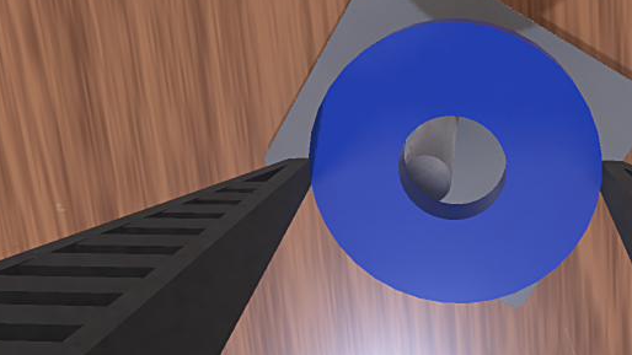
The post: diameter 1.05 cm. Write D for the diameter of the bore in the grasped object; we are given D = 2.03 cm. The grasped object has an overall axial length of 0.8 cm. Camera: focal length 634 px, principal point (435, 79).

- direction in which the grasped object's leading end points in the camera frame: [0.10, -0.19, 0.98]
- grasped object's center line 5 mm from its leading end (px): (453, 163)
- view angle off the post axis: 20°
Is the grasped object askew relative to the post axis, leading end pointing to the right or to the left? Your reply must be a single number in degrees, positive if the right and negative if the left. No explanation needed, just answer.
+2
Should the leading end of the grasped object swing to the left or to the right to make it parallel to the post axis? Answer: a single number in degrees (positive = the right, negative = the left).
-2
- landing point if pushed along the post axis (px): (455, 152)
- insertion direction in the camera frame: [0.06, -0.19, 0.98]
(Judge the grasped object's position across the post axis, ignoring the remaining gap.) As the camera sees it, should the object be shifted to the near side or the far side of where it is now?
the far side
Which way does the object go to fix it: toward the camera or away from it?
Away from the camera, 6.8 mm.
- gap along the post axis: 2.2 mm
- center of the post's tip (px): (425, 180)
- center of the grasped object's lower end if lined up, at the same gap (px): (424, 184)
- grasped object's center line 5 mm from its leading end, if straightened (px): (454, 163)
